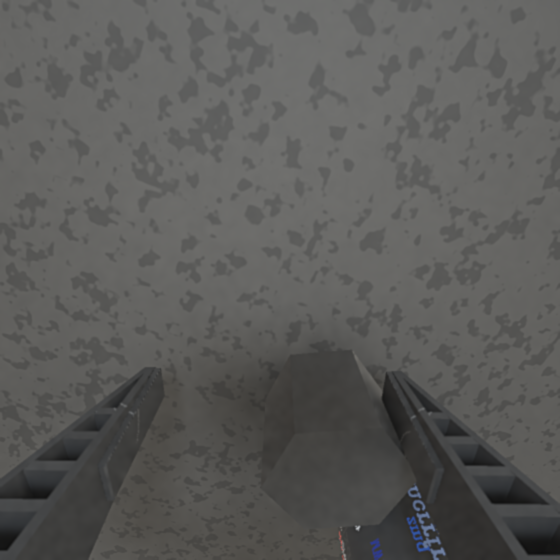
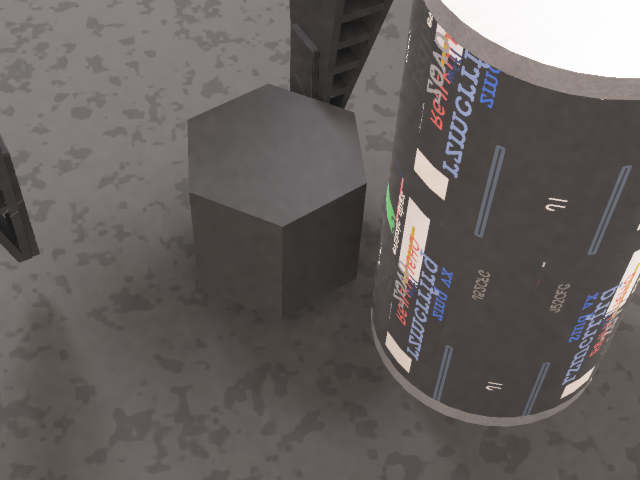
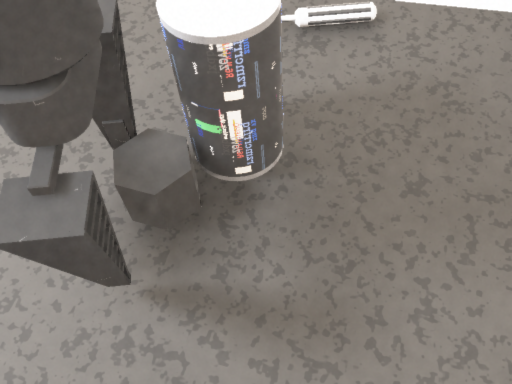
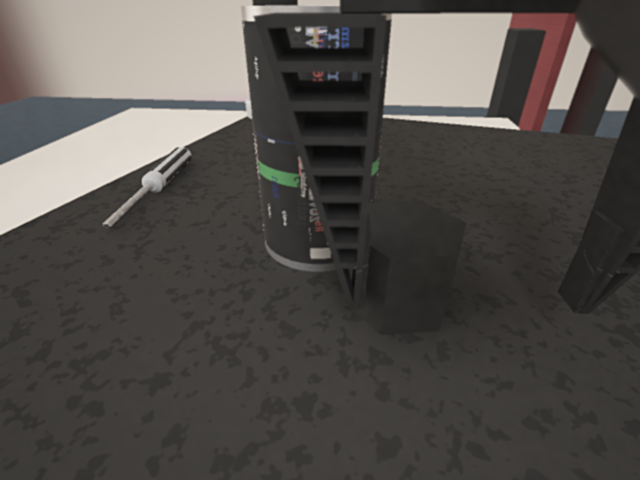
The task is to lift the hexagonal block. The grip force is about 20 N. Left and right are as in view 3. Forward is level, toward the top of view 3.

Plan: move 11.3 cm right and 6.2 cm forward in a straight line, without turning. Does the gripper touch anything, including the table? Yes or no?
Yes
